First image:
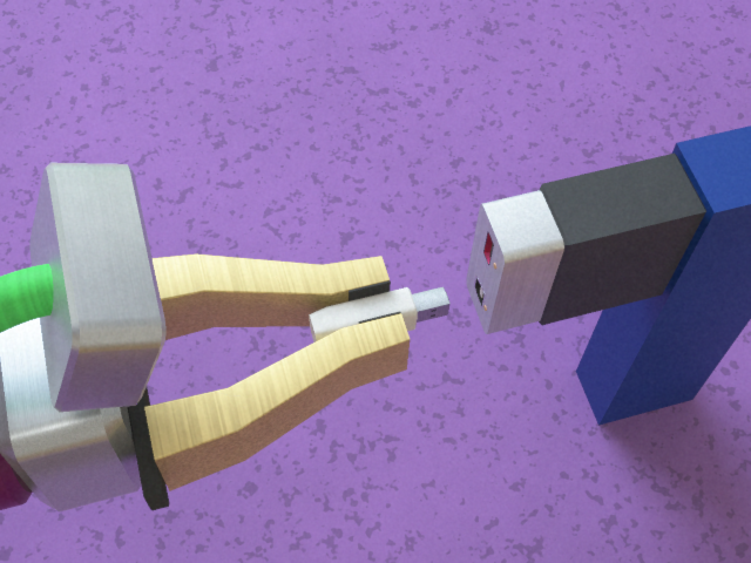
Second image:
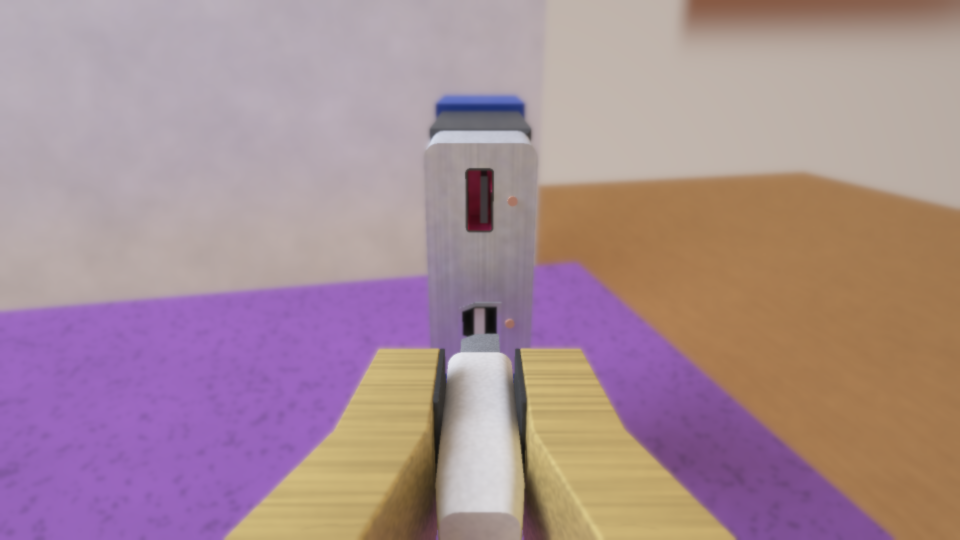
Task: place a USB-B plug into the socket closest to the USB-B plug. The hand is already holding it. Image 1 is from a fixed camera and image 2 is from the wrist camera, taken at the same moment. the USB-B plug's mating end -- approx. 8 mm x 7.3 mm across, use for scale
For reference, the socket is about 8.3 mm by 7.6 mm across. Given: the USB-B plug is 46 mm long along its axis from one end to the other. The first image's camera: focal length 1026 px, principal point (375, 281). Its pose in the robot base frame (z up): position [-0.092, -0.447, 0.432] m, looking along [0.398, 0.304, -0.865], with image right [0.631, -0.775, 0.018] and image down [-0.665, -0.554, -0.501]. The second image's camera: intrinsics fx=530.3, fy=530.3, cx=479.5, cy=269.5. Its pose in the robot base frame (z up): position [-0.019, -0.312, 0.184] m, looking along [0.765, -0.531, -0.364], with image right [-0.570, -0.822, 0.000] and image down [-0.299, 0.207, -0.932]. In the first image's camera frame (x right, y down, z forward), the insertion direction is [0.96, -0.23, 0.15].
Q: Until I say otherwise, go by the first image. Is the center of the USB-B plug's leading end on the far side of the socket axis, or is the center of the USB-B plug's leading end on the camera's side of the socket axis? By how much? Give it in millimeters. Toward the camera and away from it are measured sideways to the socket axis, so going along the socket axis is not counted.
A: Far side, 0.1 mm
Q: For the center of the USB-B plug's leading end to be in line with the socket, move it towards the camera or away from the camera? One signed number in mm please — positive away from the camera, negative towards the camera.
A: -0.1
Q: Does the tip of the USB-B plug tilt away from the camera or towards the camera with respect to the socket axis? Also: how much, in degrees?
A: 0 degrees
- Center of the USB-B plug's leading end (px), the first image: (446, 299)
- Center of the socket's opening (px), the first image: (479, 291)
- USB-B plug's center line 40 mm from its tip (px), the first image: (331, 328)
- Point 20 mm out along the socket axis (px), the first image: (423, 305)
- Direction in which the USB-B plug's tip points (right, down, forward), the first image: [0.96, -0.23, 0.15]
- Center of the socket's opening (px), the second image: (479, 323)
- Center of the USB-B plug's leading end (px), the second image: (479, 351)
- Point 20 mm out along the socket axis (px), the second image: (479, 373)
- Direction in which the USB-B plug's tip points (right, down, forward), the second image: [0.00, -0.36, 0.93]
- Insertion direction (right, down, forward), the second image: [0.00, -0.36, 0.93]
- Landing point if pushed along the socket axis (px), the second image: (479, 323)
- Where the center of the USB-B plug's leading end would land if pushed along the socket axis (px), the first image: (479, 291)
